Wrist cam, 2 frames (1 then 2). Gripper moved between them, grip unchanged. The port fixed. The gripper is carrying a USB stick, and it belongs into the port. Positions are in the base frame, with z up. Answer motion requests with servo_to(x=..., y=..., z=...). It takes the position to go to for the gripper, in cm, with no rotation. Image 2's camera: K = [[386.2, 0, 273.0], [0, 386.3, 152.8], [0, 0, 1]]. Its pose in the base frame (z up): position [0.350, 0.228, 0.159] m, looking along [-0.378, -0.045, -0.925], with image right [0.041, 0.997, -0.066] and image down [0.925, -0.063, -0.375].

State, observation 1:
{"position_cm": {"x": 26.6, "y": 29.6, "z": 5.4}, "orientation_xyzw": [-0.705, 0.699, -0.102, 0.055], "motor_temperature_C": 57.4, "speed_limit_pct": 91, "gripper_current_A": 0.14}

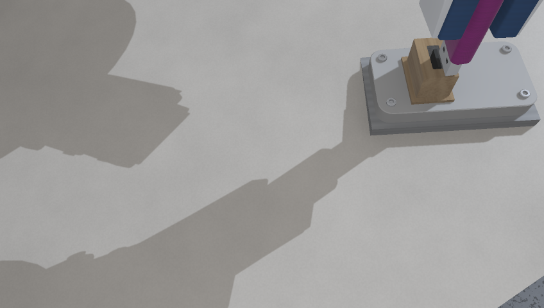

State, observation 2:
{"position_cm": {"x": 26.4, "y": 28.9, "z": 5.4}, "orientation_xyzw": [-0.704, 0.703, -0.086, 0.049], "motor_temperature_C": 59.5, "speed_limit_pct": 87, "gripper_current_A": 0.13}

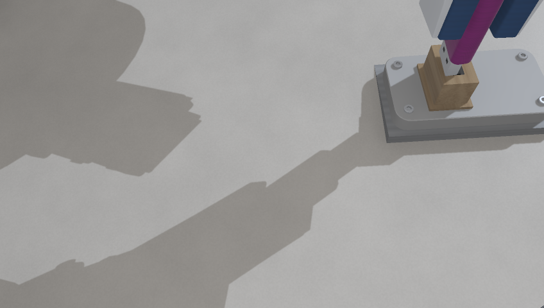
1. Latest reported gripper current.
0.13 A

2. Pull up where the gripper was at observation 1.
{"x": 26.6, "y": 29.6, "z": 5.4}

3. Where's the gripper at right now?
{"x": 26.4, "y": 28.9, "z": 5.4}

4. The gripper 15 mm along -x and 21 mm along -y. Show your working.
Now at {"x": 26.4, "y": 28.9, "z": 5.4}
Move by {"x": -1.5, "y": -2.1, "z": 0.0}
x: 26.4 - 1.5 = 24.9
y: 28.9 - 2.1 = 26.8
z: 5.4 + 0.0 = 5.4
Answer: servo_to(x=24.9, y=26.8, z=5.4)
